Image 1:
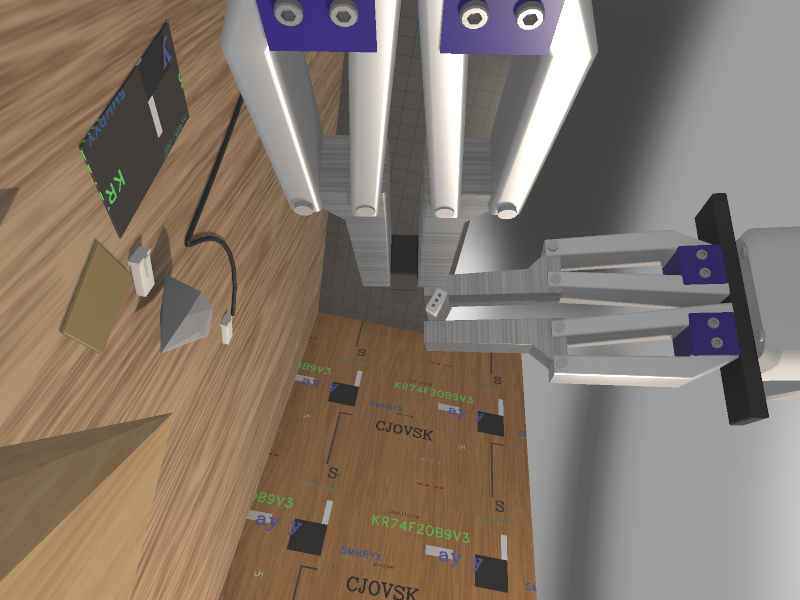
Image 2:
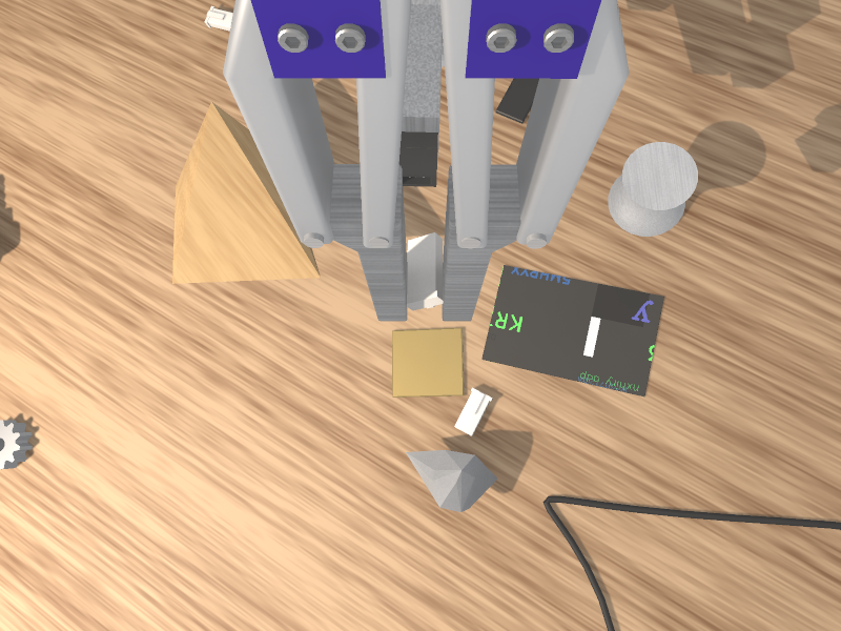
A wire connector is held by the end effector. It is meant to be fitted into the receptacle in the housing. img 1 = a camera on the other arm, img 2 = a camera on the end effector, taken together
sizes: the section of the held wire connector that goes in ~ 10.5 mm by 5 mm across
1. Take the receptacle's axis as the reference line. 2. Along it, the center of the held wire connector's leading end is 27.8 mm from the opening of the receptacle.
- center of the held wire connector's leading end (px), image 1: [436, 300]
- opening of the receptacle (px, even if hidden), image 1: [404, 282]
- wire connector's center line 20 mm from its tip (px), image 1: [439, 315]
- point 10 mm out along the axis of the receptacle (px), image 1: [403, 292]
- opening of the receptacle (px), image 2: [416, 180]
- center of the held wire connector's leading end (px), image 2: [425, 239]
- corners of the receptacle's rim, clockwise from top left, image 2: [400, 176], [432, 177], [431, 184], [401, 183]
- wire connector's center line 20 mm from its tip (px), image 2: [424, 295]
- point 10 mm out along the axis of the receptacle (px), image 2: [415, 206]
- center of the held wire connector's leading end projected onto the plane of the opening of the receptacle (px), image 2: [427, 161]
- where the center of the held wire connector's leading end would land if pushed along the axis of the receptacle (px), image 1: [441, 273]
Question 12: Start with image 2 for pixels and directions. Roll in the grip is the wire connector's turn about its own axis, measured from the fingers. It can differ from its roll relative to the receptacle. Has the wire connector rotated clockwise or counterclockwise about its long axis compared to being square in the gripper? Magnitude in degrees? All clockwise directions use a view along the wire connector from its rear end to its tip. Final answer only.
counterclockwise, 30.7°
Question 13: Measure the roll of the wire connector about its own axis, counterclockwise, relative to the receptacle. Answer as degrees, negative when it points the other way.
30.7
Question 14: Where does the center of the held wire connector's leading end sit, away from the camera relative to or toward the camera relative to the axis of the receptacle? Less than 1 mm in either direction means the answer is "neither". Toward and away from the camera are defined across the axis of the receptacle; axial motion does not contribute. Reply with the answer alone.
toward
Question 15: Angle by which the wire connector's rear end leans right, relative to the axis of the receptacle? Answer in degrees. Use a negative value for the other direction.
1.5
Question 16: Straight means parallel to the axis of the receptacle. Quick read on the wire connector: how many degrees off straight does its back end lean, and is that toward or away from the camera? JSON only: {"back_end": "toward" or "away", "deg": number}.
{"back_end": "toward", "deg": 7.8}
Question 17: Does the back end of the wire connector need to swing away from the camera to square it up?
Yes
